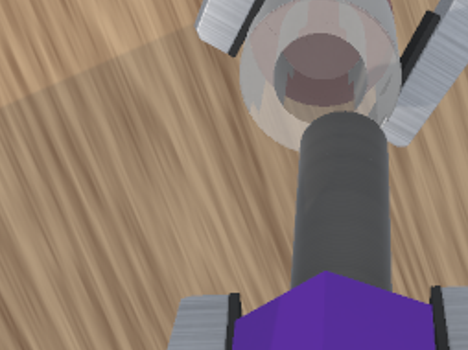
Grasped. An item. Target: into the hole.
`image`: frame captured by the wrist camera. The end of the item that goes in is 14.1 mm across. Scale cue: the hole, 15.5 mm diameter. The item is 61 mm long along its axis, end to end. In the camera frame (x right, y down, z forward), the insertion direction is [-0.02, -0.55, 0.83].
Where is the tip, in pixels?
(344, 148)

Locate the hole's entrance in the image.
(320, 80)

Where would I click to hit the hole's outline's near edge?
(321, 33)

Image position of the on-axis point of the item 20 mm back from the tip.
(342, 228)

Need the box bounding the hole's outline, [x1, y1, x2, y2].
[273, 33, 367, 124]

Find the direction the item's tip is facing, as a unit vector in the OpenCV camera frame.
[0.00, -0.72, 0.69]

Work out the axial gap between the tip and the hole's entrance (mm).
10

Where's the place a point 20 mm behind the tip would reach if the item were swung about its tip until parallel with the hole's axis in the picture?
(344, 202)

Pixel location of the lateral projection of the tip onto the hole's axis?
(319, 102)

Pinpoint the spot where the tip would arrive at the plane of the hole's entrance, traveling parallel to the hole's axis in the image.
(344, 124)

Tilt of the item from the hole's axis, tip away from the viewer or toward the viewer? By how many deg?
13° toward

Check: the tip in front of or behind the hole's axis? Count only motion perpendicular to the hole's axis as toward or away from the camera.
behind

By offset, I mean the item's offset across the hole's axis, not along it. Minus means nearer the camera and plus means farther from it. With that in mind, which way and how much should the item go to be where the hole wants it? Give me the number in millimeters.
-8 mm

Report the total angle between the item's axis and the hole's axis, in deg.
13
